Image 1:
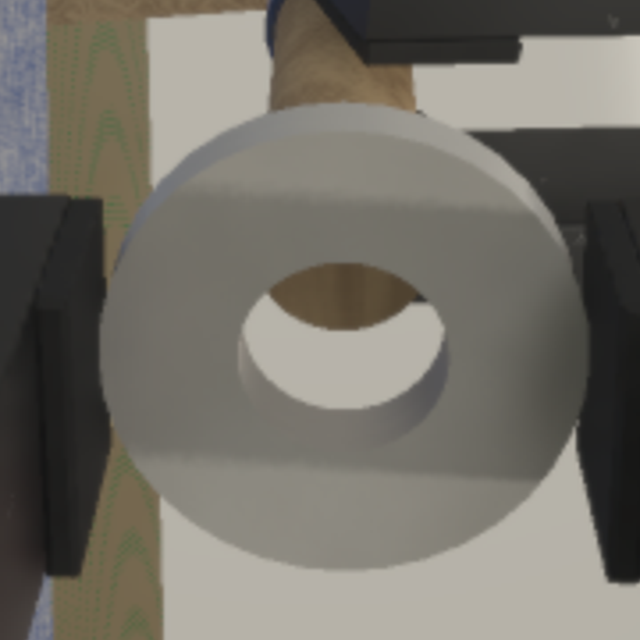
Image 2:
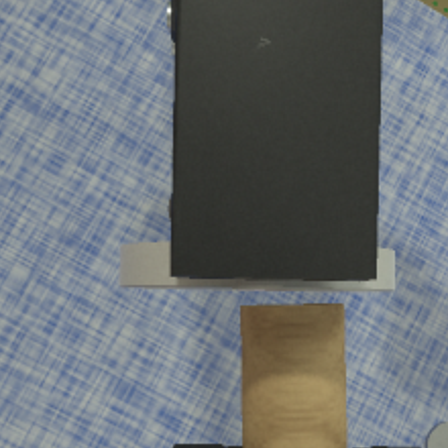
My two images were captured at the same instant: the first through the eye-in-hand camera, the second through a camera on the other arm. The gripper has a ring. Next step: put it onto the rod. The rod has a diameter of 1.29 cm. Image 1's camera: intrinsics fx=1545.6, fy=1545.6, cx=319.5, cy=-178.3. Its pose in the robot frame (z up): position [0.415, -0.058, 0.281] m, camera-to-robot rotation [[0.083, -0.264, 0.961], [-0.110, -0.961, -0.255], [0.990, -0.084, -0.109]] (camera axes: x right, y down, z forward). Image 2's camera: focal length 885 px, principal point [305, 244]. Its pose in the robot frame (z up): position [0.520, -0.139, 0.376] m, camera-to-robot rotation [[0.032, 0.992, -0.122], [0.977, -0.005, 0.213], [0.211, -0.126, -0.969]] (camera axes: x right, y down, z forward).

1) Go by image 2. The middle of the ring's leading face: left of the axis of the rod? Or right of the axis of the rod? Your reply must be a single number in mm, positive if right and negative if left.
-4.3
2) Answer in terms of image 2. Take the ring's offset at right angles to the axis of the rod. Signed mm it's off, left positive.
4.3 mm
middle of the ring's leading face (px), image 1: [343, 319]
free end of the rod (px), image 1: [342, 252]
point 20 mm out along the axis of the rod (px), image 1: [343, 428]
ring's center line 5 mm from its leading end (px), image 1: [343, 358]
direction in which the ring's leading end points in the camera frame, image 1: [0.02, -0.23, 0.97]
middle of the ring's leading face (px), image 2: [257, 290]
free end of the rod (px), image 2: [292, 304]
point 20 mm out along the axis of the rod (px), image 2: [289, 145]
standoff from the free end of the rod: 1.9 mm
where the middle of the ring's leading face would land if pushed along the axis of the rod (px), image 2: [258, 305]
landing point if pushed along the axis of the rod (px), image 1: [343, 304]
